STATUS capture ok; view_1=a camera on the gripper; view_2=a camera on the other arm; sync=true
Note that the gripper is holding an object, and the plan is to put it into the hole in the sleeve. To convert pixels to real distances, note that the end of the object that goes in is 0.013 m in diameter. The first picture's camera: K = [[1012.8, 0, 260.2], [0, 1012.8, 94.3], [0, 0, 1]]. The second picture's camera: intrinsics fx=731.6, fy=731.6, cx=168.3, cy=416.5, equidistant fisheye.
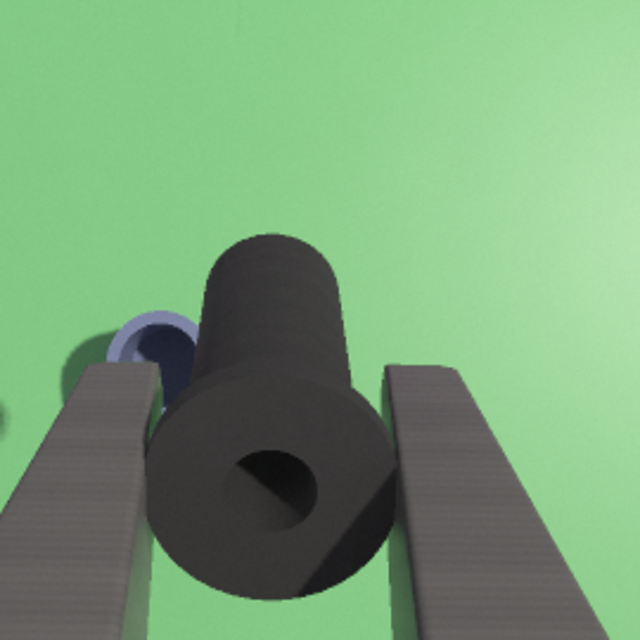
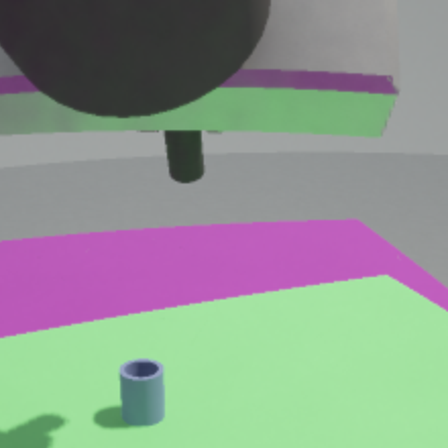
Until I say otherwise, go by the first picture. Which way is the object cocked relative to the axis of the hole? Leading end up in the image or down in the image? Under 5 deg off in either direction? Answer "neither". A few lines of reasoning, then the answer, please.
Leading end at [271, 296]
30 mm back along its center line: [270, 491]
If it were straight, that would be at [278, 264]
The difference has a component of 227.0 px down in the image
At about 15.25 px/mm, that's 227.0 / 15.25 = 14.9 mm
Its rear end leans asin(14.9 / 30) = 30° that way, so its leading end points up in the image
Answer: Up
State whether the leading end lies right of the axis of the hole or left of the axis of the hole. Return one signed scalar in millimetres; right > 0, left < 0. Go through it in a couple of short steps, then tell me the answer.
Leading end at [271, 296], hole at [159, 365]
Gap along the axis ≈ 81.2 mm
Pushed straight in, it lands at [265, 330]
Its miss has a component of 105.7 px right
Scale that way ≈ 5.78 px/mm
Offset = 105.7 / 5.78 = 18.3 mm
Answer: 18.3
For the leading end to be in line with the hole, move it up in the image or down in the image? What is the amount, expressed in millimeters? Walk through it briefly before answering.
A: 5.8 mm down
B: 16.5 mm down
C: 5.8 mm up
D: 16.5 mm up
Leading end at [271, 296], hole at [159, 365]
Gap along the axis ≈ 81.2 mm
Pushed straight in, it lands at [265, 330]
Its miss has a component of 34.6 px up in the image
Scale that way ≈ 5.95 px/mm
Offset = 34.6 / 5.95 = 5.8 mm
Answer: A
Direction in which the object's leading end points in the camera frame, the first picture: [0.01, -0.25, 0.97]
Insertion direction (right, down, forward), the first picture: [0.00, 0.26, 0.96]
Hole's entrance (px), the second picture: [141, 368]
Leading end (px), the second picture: [186, 171]
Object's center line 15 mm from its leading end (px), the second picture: [183, 140]
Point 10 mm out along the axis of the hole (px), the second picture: [140, 347]
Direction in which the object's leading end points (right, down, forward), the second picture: [0.10, 0.48, 0.87]
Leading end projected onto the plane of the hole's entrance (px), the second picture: [187, 364]
